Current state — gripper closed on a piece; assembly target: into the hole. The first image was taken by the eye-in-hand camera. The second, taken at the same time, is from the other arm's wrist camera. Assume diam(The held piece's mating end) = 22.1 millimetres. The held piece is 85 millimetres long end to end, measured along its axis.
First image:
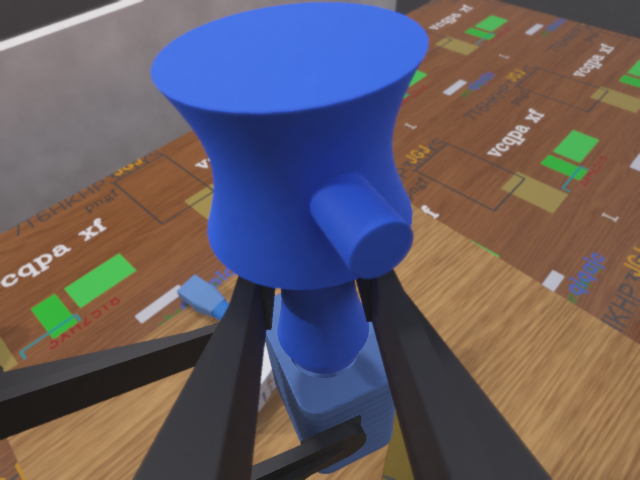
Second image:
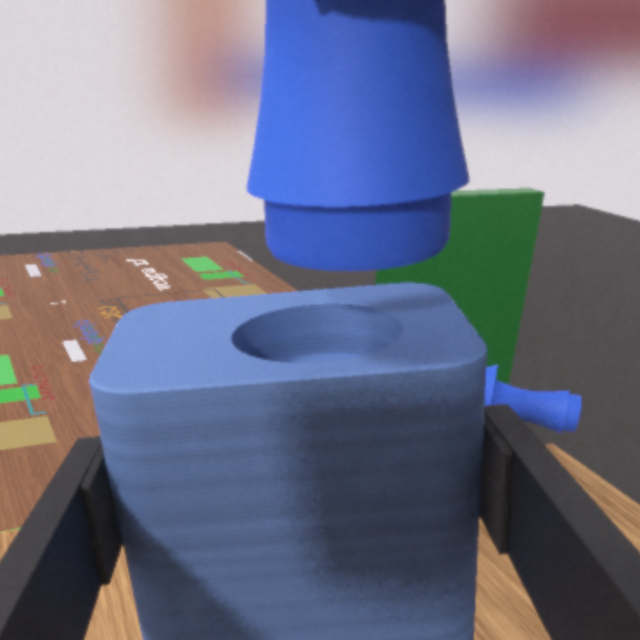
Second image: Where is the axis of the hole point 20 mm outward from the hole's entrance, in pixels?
[306, 171]
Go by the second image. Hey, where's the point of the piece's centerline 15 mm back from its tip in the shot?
[355, 114]
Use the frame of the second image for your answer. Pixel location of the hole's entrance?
[316, 330]
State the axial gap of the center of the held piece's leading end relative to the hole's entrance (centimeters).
1.11
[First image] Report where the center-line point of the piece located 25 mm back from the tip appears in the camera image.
[317, 286]
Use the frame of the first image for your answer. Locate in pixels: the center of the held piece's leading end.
[324, 341]
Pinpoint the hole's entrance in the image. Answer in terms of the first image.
[324, 346]
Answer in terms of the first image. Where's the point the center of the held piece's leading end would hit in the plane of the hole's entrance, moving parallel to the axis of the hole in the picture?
[326, 362]
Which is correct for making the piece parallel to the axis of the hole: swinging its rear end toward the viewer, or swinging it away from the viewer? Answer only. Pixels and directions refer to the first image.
away
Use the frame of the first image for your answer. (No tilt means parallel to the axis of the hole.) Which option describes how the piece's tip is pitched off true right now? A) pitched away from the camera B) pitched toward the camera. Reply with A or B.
A
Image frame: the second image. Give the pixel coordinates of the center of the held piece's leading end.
[357, 245]
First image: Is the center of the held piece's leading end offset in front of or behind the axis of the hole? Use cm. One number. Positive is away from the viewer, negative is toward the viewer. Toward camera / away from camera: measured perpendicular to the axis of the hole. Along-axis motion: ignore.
-0.58
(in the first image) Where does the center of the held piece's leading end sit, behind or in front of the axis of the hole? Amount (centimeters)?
0.58 cm in front
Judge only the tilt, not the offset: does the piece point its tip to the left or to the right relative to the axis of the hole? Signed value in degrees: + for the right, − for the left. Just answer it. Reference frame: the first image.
1
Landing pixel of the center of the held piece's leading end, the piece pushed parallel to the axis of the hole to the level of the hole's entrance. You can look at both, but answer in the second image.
[359, 331]
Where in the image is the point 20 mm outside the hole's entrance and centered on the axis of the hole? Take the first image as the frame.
[320, 307]
